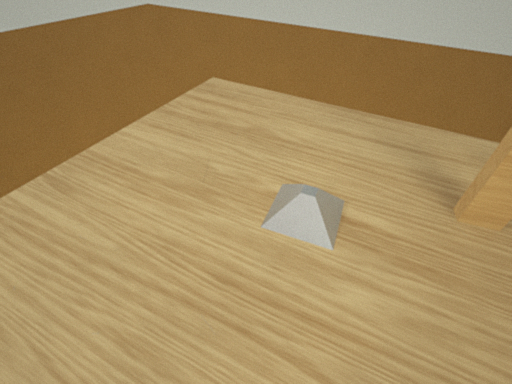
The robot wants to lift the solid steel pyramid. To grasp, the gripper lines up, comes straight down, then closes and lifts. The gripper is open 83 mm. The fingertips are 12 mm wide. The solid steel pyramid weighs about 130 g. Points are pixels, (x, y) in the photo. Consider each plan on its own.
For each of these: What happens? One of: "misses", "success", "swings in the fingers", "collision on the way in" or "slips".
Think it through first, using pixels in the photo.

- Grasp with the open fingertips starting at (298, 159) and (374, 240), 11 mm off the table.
Way in: clear.
The fingers overlap it by 4 mm from their tips.
They meet a corner or a slope.
That's too steep for friction to hold.
Answer: slips

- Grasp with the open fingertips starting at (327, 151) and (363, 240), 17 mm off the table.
Way in: clear.
Between the pads: nothing. They close 6 mm short of it.
Answer: misses
